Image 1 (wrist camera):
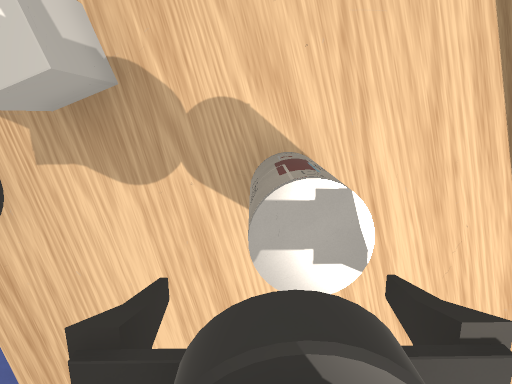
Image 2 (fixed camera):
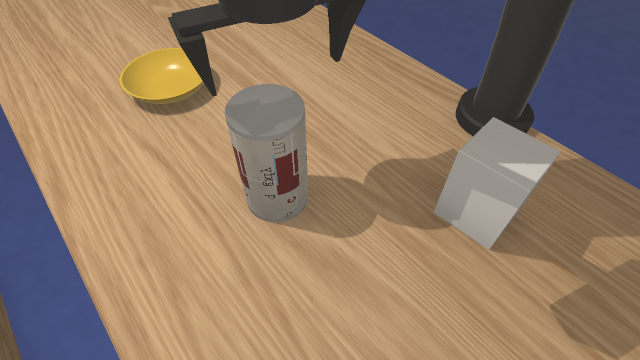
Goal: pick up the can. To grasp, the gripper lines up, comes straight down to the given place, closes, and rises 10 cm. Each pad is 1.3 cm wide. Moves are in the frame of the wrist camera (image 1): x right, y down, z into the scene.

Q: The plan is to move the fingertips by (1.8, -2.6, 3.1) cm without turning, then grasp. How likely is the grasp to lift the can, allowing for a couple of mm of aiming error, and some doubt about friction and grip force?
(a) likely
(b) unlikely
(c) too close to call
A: a

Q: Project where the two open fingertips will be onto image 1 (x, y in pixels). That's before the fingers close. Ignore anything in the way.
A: (213, 227) and (395, 225)
